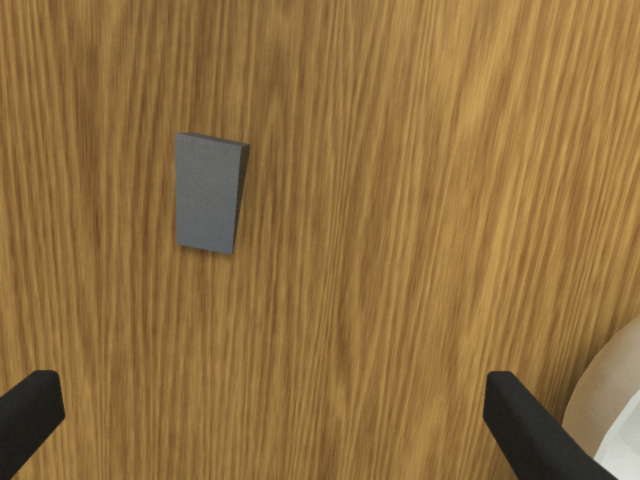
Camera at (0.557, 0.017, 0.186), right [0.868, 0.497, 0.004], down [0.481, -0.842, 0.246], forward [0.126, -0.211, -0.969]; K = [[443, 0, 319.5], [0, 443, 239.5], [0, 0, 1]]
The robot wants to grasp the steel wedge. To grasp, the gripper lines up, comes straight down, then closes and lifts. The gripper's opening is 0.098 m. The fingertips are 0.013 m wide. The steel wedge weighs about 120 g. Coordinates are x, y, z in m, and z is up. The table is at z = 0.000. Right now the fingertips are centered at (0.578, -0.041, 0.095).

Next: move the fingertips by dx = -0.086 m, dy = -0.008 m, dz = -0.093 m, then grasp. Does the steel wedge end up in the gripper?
No
